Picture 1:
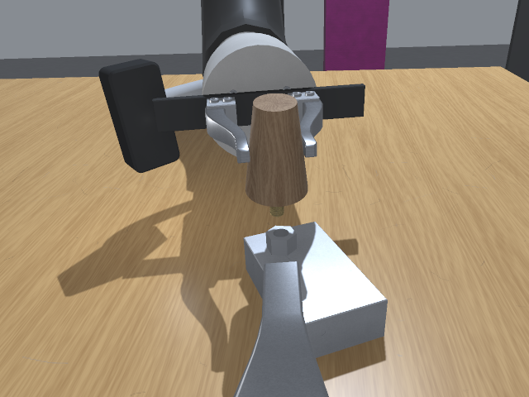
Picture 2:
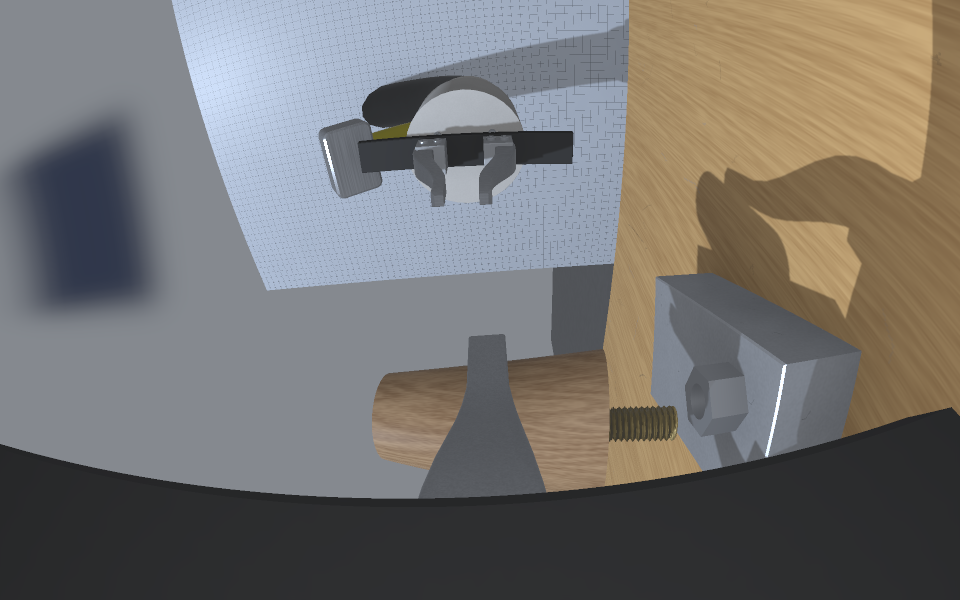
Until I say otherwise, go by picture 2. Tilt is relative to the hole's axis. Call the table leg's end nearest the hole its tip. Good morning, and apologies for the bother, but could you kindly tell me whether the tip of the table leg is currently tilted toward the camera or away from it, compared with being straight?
Toward
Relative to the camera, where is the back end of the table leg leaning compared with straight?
Away from the camera
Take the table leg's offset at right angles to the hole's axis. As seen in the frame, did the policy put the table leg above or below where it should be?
Below
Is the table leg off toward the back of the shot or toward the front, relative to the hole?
Toward the front
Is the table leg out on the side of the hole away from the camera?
No
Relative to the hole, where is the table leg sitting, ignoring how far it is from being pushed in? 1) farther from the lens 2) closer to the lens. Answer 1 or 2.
2
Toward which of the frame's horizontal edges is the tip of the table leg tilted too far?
Toward the bottom edge
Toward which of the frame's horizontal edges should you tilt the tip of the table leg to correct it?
Toward the top edge
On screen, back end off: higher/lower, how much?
Higher, 6°
